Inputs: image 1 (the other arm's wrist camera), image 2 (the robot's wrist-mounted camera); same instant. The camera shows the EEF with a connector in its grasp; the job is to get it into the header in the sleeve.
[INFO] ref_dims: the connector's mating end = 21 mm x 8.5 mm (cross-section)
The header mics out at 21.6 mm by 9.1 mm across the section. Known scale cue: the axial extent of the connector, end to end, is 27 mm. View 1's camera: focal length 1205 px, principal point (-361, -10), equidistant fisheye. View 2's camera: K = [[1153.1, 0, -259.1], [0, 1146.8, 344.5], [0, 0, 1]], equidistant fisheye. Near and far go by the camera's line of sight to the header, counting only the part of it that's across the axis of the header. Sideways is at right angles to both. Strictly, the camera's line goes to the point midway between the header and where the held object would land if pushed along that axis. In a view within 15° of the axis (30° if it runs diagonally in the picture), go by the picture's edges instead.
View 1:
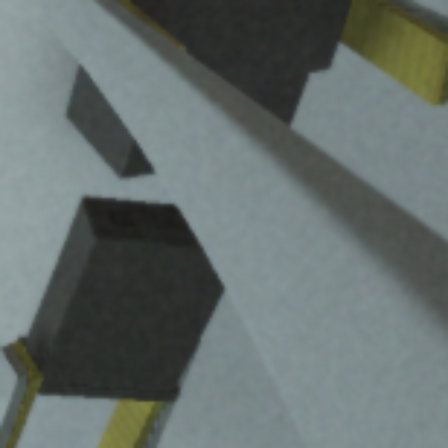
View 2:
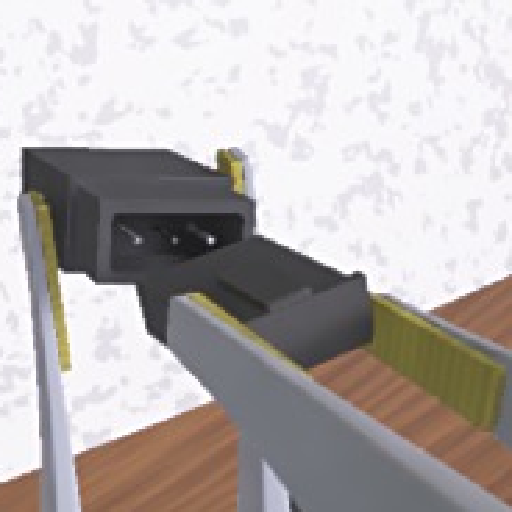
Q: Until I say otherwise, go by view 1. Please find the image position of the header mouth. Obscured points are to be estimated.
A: (176, 133)
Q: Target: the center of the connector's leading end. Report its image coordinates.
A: (164, 222)
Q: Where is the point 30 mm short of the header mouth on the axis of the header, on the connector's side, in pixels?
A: (110, 314)
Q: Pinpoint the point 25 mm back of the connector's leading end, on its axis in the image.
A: (100, 364)
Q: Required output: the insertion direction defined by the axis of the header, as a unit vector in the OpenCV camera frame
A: [0.05, -0.87, -0.48]
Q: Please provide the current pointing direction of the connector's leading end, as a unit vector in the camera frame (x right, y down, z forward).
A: [0.10, -0.87, -0.48]
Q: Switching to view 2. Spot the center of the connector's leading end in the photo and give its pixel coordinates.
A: (205, 283)
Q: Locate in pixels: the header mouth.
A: (178, 242)
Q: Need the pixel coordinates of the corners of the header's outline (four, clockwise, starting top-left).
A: (112, 212), (245, 213), (240, 271), (109, 272)
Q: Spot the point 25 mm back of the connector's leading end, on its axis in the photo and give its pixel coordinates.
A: (288, 334)
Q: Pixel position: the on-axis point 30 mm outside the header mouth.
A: (261, 296)
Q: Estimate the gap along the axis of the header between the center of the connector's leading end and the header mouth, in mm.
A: 11.1 mm
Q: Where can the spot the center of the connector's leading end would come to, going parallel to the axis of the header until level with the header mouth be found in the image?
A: (177, 264)
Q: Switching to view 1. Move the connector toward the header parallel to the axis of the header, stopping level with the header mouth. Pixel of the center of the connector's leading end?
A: (190, 149)
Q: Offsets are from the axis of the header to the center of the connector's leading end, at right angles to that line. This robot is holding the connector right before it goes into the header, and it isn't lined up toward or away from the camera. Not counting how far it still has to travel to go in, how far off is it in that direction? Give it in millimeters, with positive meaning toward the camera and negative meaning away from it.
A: +2.5 mm
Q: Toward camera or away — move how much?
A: 2.5 mm away from the camera.
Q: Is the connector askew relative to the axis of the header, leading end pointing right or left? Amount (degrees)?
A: Right, 2°
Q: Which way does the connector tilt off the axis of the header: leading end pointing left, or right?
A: Right
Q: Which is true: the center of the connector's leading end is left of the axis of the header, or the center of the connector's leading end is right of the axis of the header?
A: Right
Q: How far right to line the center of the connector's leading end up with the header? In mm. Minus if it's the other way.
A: -2.3
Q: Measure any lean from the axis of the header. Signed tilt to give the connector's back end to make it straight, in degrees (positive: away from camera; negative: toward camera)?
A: +2°
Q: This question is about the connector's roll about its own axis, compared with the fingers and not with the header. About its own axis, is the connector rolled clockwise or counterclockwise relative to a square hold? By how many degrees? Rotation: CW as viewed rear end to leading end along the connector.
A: Counterclockwise, 19°
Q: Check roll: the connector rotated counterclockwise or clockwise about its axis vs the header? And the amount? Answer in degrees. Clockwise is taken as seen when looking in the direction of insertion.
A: Counterclockwise, 19°
